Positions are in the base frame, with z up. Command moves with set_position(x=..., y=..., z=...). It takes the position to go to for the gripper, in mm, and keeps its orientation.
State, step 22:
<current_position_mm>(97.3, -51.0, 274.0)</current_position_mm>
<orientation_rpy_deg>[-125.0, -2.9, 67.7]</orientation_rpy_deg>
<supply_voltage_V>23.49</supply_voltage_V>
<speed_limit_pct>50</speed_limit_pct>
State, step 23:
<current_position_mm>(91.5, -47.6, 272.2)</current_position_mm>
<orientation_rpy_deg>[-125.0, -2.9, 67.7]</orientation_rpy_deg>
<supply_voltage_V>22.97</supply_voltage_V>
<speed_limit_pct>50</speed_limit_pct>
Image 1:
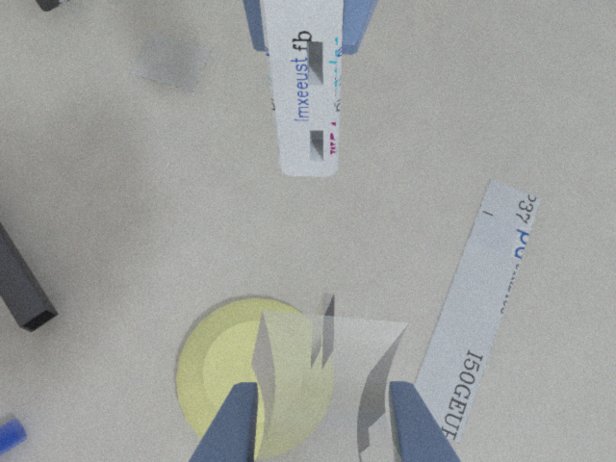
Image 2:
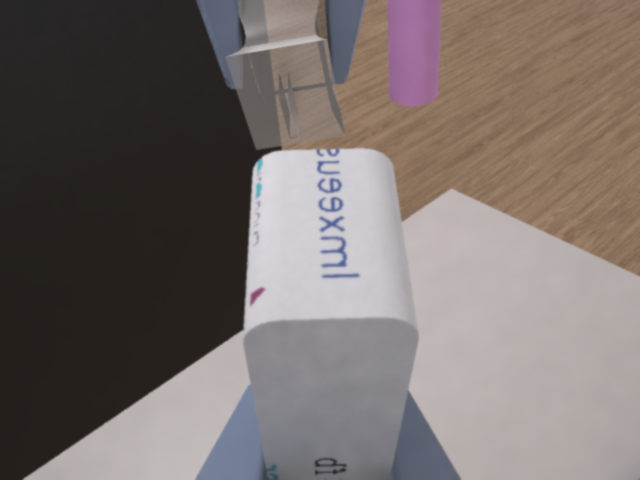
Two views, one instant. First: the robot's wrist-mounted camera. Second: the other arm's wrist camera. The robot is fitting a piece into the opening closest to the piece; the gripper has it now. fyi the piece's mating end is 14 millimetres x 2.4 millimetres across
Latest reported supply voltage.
22.97 V
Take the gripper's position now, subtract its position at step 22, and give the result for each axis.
(-5.8, 3.4, -1.8)
